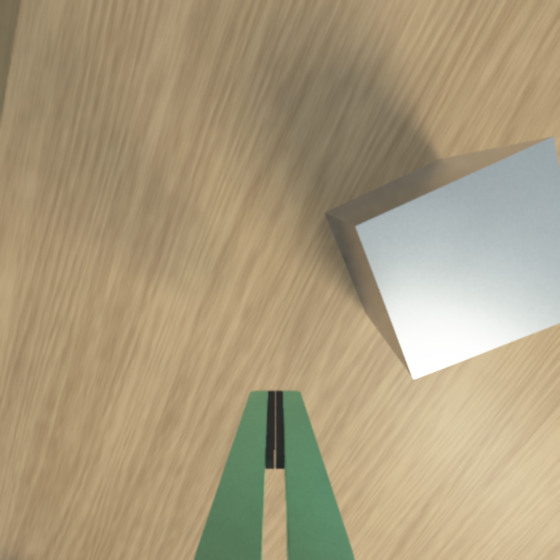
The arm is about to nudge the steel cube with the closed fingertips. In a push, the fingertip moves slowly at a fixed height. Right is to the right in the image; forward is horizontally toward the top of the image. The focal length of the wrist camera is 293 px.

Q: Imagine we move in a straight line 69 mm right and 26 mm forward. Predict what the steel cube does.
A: It slides, and turns counterclockwise by about 40° (seen from above).

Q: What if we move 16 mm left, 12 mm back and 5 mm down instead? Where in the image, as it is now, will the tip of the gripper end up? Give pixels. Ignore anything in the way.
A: (232, 412)

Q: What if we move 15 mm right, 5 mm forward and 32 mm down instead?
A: (309, 336)

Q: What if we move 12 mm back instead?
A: (275, 422)
